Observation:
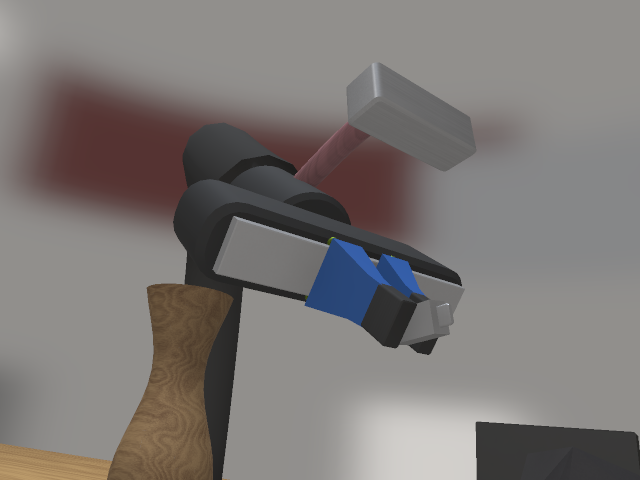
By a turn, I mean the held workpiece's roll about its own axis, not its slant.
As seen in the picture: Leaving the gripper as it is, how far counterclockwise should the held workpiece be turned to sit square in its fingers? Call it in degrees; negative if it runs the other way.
-7.1

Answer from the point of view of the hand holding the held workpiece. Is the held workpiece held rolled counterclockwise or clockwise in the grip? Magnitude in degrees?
Clockwise, 7.1°

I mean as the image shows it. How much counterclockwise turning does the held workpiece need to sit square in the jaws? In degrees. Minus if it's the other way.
-7.1
